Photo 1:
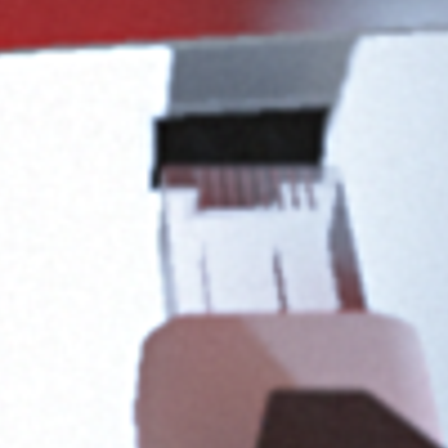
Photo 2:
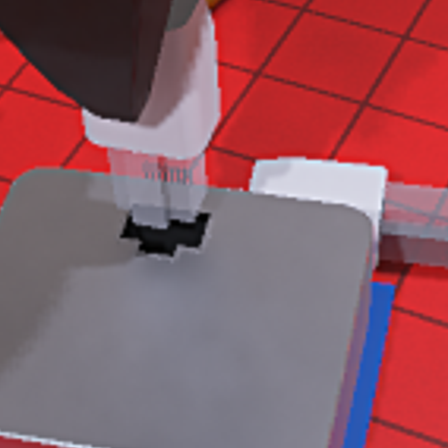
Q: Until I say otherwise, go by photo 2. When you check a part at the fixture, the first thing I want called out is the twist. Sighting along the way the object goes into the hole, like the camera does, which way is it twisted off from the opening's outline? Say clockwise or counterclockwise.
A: clockwise

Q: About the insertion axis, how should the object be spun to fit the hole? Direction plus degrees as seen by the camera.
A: CCW 4°

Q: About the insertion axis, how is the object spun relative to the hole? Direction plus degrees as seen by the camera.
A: CW 4°
